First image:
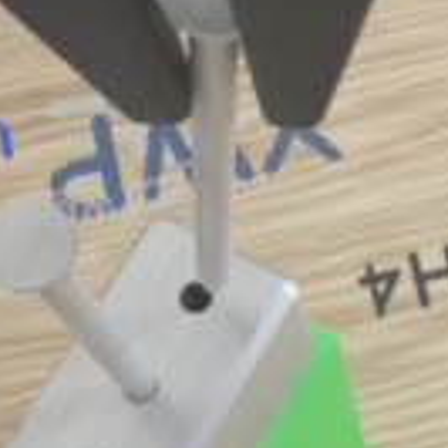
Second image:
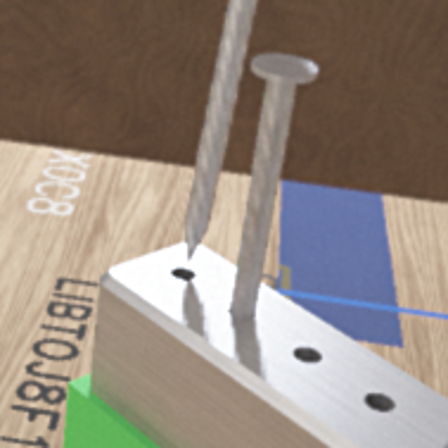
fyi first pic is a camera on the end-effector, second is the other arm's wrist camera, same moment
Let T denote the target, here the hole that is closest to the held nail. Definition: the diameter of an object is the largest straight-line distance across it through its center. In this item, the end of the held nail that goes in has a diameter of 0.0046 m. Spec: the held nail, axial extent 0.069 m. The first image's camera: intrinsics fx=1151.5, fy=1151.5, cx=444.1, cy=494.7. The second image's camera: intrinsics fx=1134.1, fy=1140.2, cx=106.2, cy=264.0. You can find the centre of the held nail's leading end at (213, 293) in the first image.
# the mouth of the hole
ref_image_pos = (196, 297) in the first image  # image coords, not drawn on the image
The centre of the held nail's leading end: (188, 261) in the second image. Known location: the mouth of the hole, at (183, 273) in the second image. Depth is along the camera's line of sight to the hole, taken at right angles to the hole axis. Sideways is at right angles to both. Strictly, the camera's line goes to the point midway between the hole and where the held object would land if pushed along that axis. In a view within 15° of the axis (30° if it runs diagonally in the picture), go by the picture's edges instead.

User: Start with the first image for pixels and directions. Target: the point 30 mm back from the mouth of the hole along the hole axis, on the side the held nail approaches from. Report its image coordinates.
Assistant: (141, 194)
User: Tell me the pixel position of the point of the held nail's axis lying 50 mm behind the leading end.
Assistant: (213, 101)
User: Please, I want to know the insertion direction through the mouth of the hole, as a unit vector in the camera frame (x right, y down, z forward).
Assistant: [0.00, 0.23, 0.97]
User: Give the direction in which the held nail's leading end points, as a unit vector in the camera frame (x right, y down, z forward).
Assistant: [-0.19, 0.21, 0.96]
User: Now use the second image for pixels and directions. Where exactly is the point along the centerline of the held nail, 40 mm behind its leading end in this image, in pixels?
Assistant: (234, 44)
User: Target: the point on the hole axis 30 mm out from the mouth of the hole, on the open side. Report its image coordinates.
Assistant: (204, 120)
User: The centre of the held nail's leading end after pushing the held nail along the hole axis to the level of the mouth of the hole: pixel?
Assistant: (187, 267)
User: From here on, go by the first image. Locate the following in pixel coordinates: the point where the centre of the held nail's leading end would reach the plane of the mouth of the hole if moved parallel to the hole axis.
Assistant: (215, 296)
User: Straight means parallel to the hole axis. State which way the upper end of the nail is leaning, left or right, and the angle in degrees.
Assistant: Right, 10 degrees
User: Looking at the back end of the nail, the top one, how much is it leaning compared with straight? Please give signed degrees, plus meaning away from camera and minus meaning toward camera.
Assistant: -6°
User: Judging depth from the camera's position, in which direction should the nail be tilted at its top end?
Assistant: Away from the camera's position
